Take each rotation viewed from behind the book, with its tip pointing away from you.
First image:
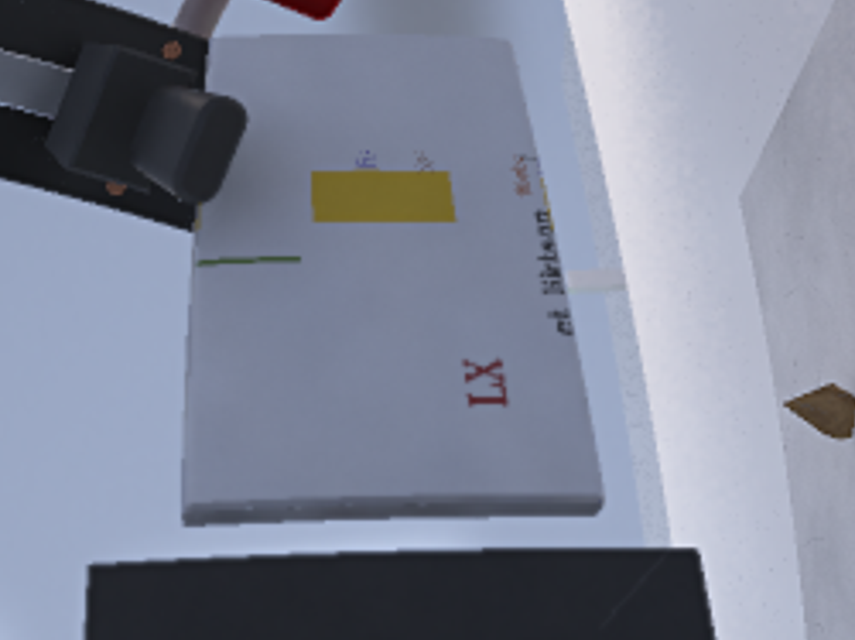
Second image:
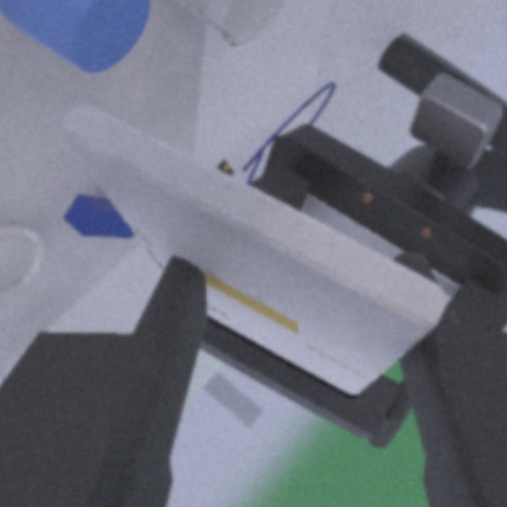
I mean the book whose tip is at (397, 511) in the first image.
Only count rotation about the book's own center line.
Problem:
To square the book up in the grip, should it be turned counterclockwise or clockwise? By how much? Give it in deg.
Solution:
29° counterclockwise
